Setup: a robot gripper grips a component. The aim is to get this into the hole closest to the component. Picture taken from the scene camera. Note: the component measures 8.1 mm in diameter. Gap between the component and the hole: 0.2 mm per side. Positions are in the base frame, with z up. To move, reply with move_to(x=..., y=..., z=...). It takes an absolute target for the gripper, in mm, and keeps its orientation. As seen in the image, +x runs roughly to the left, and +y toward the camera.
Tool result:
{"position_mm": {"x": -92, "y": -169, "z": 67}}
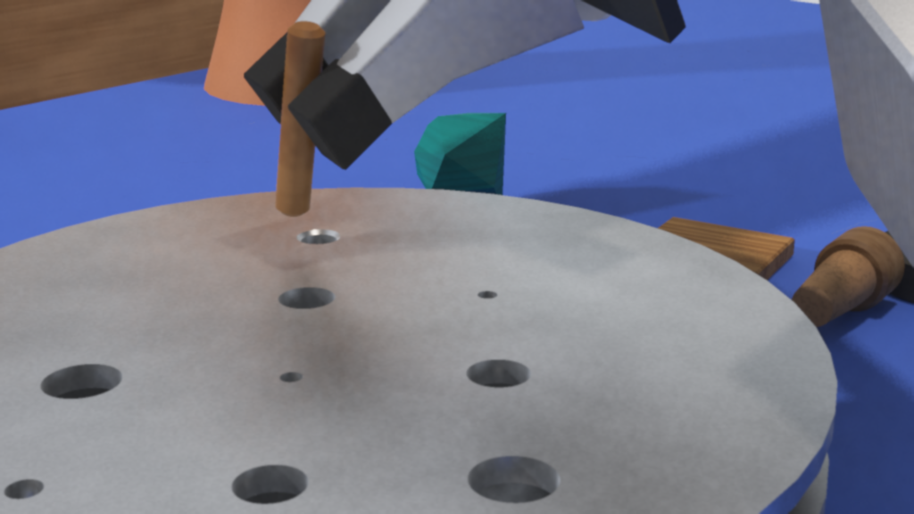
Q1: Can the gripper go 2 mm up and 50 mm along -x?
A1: move_to(x=-142, y=-169, z=69)
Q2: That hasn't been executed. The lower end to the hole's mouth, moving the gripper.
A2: move_to(x=-98, y=-172, z=59)
